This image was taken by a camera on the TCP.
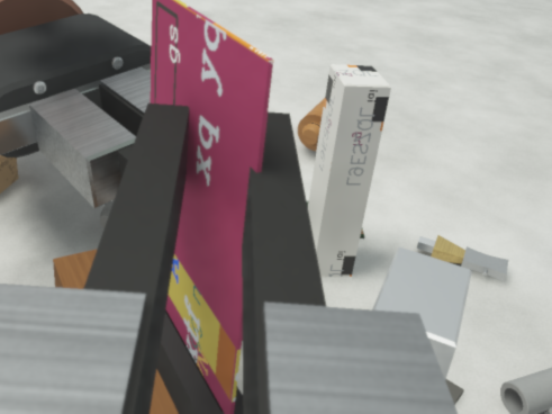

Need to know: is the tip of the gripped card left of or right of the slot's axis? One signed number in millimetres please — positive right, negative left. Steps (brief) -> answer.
Tip at [184, 339], slot at [178, 330]
Gap along the axis ≈ 0.2 mm
Pushed straight in, it lands at [184, 339]
Its miss has a component of 5.9 px right
Scale that way ≈ 3.79 px/mm
Offset = 5.9 / 3.79 = 1.6 mm
Answer: 1.6
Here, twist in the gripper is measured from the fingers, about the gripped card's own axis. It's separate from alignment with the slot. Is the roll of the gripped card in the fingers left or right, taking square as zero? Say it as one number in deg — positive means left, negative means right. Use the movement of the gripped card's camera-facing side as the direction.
-28
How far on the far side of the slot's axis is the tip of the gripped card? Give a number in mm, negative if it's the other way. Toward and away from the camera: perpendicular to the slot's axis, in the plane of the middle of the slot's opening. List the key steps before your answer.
Tip at [184, 339], slot at [178, 330]
Gap along the axis ≈ 0.2 mm
Pushed straight in, it lands at [184, 339]
Its miss has a component of 9.2 px closer to the camera
Scale that way ≈ 2.8 px/mm
Offset = 9.2 / 2.8 = 3.3 mm
Answer: -3.3
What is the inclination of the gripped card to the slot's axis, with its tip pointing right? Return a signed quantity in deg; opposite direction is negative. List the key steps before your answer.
Tip at [184, 339]
50 mm back along its center line: [193, 173]
If it were straight, that would be at [193, 173]
The difference has a component of 0.2 px right
At about 4.47 px/mm, that's 0.2 / 4.47 = 0.0 mm
Its rear end leans asin(0.0 / 50) = 0° that way
Answer: 0
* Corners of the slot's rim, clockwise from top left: [142, 271], [147, 270], [225, 406], [219, 409]
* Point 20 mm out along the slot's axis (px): [181, 270]
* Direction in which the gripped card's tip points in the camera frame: [-0.07, 0.89, 0.45]
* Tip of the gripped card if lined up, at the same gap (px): [178, 329]
